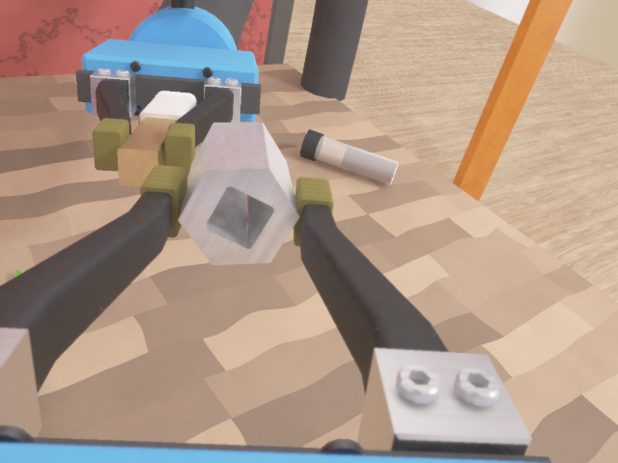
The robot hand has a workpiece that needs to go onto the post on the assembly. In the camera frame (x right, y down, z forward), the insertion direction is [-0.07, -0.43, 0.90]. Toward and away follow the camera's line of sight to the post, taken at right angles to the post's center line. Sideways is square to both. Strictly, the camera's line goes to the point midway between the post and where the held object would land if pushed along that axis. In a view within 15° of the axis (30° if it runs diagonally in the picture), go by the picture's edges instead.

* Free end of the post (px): (138, 168)
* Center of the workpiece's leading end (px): (239, 161)
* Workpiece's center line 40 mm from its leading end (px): (239, 212)
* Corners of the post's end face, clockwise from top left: (117, 148), (157, 151), (158, 188), (118, 185)
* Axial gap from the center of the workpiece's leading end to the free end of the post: 4.7 mm
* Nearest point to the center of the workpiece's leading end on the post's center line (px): (134, 173)
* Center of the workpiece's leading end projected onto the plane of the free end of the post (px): (240, 157)

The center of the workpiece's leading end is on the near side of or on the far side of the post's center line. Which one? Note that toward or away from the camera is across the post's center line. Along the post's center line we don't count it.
Near side

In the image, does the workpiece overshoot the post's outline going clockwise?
Yes.

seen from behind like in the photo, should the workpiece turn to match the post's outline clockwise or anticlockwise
anticlockwise

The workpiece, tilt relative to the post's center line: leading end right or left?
Left

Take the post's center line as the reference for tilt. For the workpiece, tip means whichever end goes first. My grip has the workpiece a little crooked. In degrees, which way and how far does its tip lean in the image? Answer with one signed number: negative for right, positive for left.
3°

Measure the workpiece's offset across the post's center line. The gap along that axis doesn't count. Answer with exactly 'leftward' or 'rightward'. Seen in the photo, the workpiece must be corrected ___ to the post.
leftward
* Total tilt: 3 degrees
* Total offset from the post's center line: 33.3 mm
